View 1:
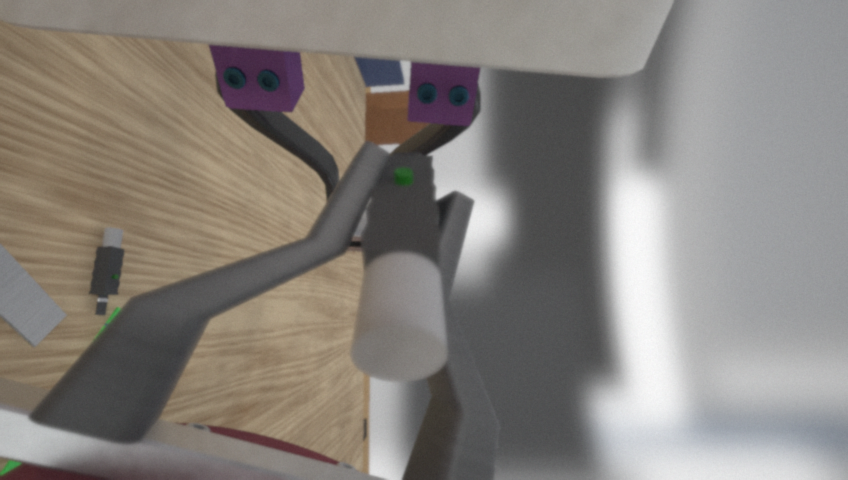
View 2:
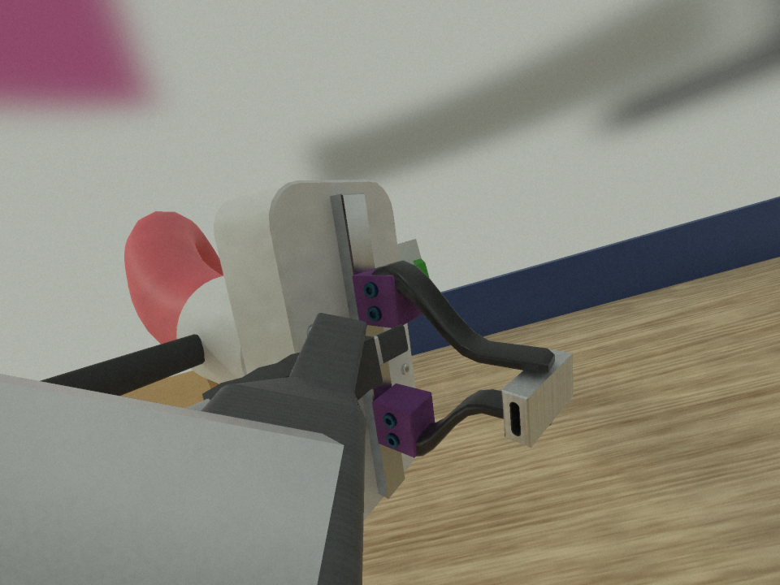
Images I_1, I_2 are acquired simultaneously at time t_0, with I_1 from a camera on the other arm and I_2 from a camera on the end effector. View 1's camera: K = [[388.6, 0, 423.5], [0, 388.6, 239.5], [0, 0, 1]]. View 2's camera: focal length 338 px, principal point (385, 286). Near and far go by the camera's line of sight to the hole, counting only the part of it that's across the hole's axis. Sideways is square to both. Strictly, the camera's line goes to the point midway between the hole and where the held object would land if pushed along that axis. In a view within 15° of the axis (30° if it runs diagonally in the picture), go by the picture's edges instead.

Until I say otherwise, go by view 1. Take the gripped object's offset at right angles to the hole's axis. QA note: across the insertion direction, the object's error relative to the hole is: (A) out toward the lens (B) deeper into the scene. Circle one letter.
A
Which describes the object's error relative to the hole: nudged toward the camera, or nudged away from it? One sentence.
It's nudged toward the camera.
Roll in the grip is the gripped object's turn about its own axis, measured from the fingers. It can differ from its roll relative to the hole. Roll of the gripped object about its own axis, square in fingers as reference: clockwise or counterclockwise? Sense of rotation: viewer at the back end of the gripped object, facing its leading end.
counterclockwise
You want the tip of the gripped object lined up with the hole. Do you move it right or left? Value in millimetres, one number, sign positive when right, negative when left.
-11.4
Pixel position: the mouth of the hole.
(352, 243)
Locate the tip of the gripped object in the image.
(406, 155)
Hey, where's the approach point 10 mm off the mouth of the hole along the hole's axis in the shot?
(347, 263)
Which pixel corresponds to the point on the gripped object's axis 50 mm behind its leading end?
(402, 274)
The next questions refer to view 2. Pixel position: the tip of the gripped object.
(404, 337)
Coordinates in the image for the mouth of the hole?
(515, 419)
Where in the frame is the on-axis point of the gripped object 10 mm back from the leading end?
(378, 350)
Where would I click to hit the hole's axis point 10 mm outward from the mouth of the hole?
(493, 442)
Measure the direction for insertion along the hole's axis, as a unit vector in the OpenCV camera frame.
[0.72, -0.24, 0.65]
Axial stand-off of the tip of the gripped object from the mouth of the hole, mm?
2.1 mm
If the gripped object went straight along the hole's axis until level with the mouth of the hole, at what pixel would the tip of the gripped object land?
(409, 335)
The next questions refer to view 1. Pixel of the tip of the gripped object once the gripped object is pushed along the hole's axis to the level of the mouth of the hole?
(406, 152)
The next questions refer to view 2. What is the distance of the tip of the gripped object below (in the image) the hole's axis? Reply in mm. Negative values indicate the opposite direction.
-31.9
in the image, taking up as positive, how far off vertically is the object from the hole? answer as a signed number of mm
+31.9 mm
